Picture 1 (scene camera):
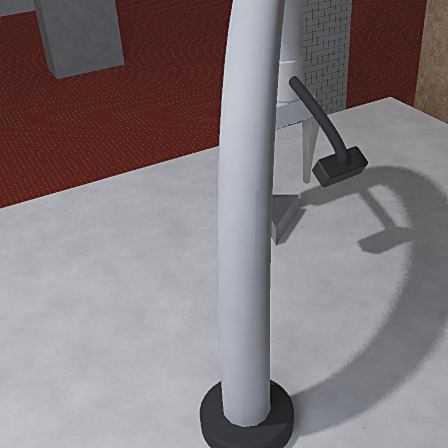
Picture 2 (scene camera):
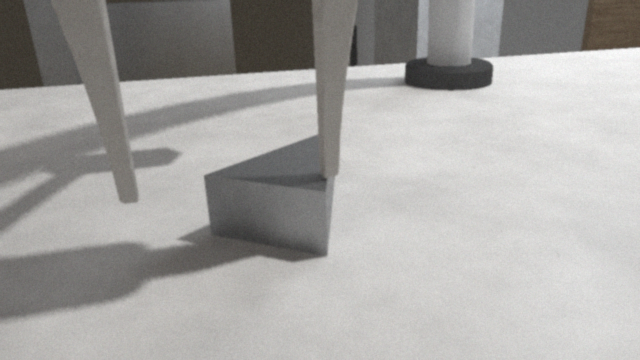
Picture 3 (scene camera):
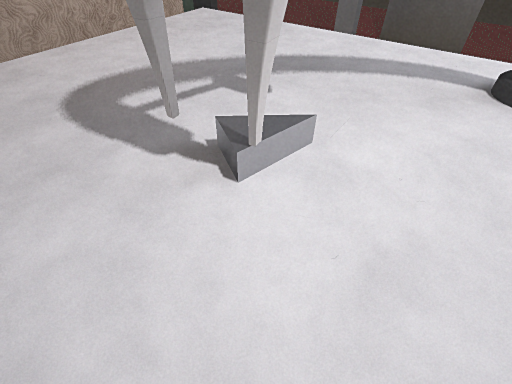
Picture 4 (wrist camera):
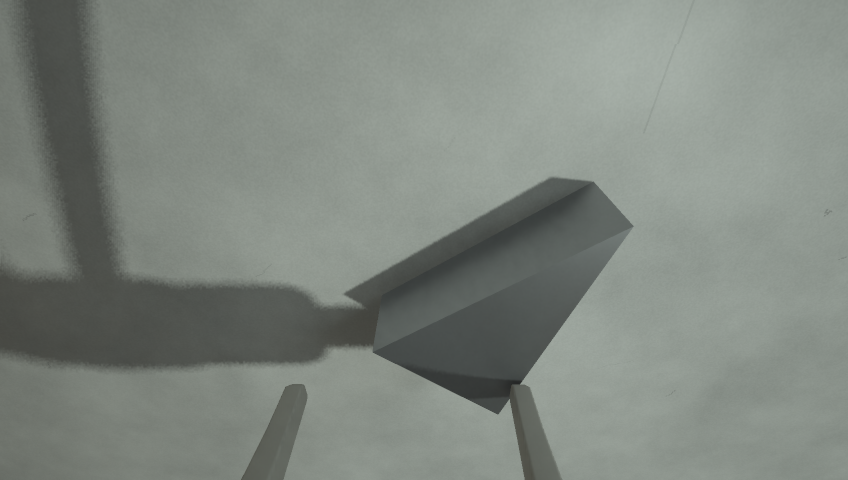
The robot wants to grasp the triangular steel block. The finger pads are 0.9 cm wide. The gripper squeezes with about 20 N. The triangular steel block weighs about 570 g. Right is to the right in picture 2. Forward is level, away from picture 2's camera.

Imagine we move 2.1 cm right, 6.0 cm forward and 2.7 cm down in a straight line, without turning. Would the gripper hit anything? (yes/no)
yes
